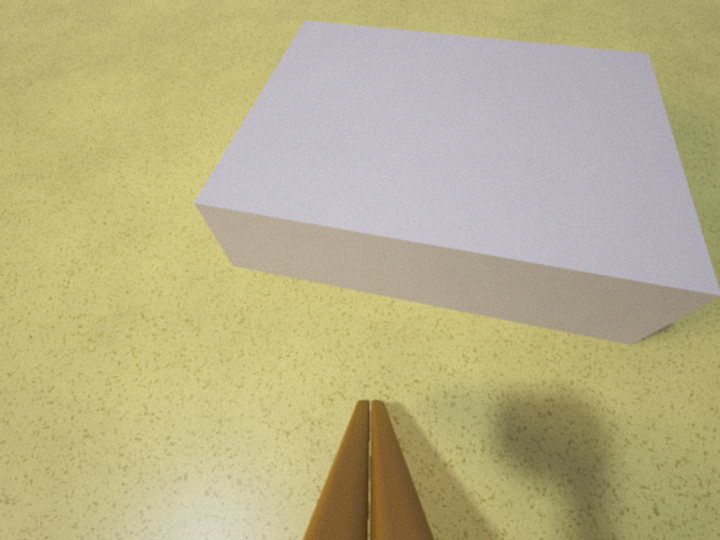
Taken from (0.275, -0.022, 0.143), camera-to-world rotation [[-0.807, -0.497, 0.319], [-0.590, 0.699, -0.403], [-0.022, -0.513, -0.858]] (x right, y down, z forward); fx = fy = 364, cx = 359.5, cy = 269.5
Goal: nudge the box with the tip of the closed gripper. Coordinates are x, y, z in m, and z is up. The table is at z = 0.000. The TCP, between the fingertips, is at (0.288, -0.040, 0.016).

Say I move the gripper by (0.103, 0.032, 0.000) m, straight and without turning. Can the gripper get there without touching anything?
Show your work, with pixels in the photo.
Path of the gripper's tip: (370, 407) to (106, 314)
Height above the table: 0.016 m to 0.016 m
Nothing is in the way.
Answer: Yes

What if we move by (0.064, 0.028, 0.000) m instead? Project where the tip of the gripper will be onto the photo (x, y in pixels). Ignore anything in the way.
(179, 362)
